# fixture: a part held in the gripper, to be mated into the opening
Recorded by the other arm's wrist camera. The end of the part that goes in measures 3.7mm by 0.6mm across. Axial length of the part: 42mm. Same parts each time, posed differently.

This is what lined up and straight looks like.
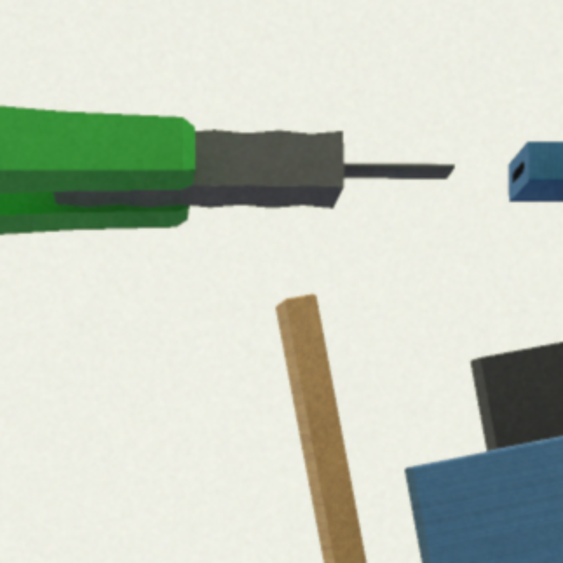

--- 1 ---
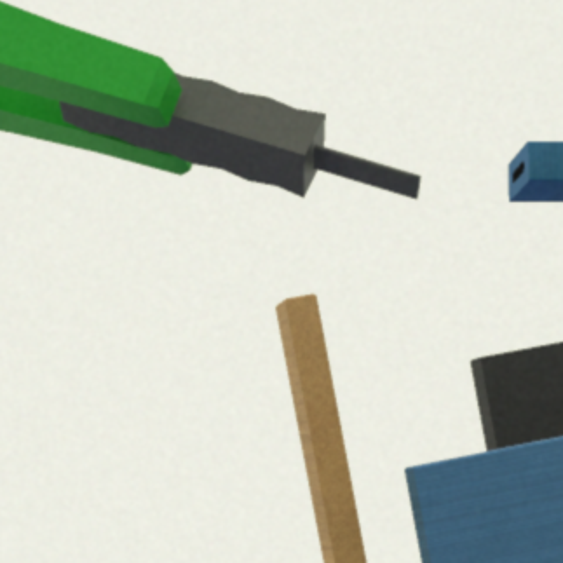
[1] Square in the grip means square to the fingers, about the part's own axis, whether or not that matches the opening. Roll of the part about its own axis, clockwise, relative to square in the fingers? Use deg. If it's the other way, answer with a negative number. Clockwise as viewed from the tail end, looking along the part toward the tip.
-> -18.6
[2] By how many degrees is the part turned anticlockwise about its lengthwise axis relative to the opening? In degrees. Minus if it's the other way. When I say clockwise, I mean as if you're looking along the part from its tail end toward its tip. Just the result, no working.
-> 18.6
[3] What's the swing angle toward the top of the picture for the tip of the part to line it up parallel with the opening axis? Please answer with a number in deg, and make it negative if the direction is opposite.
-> 15.5
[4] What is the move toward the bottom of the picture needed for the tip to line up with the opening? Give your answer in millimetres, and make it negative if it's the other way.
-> -1.7
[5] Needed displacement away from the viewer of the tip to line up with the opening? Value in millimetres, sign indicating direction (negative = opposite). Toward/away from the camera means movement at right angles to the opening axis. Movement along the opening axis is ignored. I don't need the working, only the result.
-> -0.7
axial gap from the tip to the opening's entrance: 10.3 mm

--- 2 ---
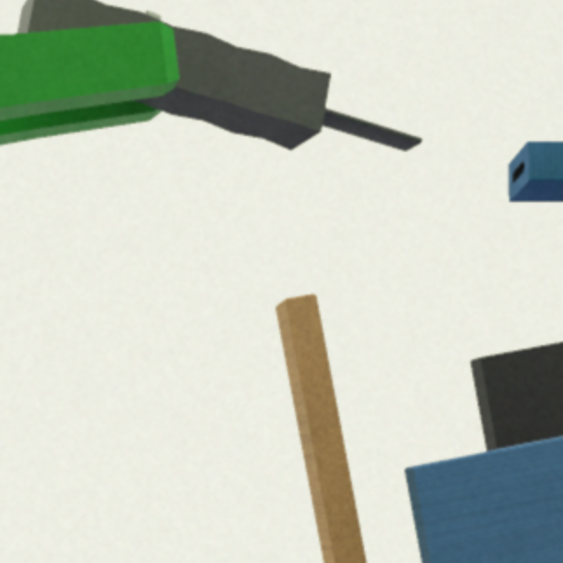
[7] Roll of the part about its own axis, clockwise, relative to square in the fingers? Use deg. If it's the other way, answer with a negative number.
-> -9.9
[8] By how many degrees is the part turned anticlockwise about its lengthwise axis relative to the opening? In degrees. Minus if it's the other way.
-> -3.2
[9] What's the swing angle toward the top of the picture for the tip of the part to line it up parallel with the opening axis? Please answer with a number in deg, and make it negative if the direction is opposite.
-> 14.6
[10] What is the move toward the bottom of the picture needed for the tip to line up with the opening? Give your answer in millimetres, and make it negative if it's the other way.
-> 2.7
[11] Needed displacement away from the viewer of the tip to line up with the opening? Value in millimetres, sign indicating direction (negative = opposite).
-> 2.0
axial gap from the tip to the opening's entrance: 11.7 mm

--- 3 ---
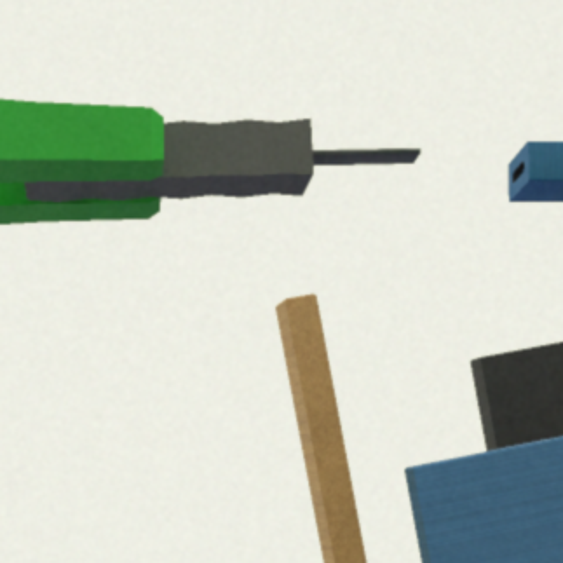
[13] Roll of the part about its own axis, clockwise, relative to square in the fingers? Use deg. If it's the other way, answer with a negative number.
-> 0.0
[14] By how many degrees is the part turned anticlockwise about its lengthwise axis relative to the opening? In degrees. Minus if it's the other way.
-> 0.0
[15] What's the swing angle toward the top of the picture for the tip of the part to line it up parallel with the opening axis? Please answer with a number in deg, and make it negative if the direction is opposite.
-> -1.6
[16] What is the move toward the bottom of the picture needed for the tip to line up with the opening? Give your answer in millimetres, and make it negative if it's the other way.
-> 1.6
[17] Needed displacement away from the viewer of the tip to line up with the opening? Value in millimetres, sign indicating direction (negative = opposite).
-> -2.4
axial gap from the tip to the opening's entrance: 10.4 mm

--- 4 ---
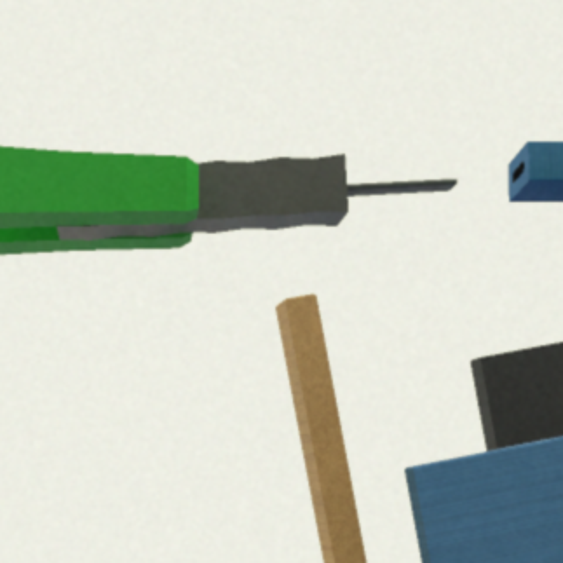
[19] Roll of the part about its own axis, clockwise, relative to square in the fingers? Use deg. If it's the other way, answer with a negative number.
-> 0.0
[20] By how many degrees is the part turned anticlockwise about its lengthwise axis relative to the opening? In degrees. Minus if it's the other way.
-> -5.1
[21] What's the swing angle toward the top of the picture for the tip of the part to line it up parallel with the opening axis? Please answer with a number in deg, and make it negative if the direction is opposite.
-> -3.5
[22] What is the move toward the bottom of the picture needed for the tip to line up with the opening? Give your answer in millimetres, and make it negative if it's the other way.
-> -1.3
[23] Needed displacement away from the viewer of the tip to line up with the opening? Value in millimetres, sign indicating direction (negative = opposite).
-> 0.5
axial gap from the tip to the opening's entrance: 7.0 mm

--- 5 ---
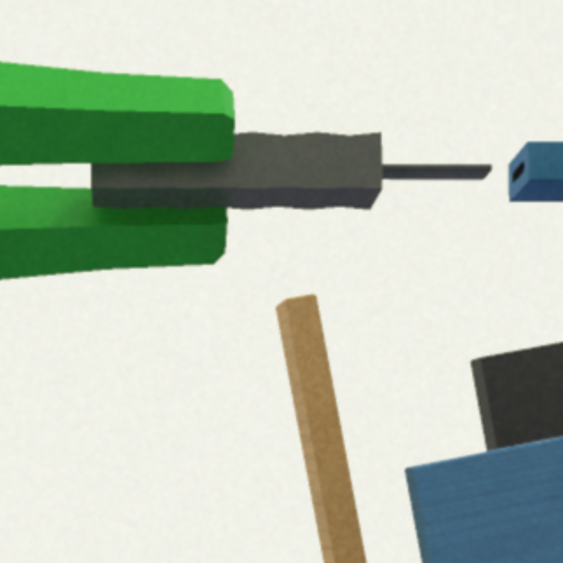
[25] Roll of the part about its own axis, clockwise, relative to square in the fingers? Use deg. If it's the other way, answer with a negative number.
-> 30.2
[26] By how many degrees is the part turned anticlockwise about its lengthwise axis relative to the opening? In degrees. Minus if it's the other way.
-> 0.0
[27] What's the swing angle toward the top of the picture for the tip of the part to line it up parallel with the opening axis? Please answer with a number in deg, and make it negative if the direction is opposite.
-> -0.4
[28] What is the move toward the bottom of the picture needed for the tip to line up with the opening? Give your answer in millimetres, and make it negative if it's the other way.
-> 0.0
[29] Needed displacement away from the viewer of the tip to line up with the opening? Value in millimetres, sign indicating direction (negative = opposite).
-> 0.0
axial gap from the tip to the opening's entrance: 3.2 mm

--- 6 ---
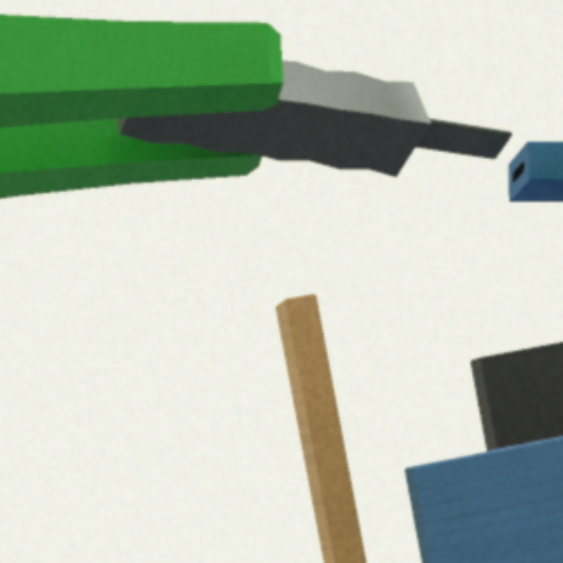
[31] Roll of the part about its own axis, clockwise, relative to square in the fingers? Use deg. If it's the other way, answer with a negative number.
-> -28.4
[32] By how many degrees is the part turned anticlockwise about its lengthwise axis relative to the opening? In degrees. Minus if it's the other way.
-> 28.4
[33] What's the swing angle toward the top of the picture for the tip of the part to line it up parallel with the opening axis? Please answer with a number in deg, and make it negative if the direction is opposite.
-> 6.6
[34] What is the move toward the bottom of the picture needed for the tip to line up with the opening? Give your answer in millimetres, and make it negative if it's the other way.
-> 2.7
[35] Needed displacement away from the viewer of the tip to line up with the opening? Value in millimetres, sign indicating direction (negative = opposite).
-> 1.8
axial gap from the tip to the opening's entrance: 2.3 mm

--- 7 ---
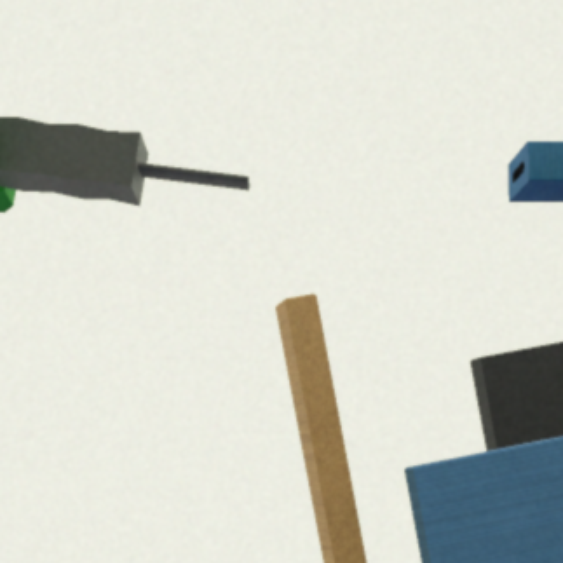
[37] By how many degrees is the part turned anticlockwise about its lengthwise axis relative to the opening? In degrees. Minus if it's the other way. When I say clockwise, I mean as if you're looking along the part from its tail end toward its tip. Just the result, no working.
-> -1.9
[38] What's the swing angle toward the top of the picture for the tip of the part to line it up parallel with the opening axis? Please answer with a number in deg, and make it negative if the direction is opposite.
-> 6.4
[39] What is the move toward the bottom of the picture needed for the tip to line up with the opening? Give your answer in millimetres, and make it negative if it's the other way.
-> -1.4
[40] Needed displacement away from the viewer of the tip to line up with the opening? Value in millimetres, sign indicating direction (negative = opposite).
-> -2.3
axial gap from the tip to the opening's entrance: 28.4 mm
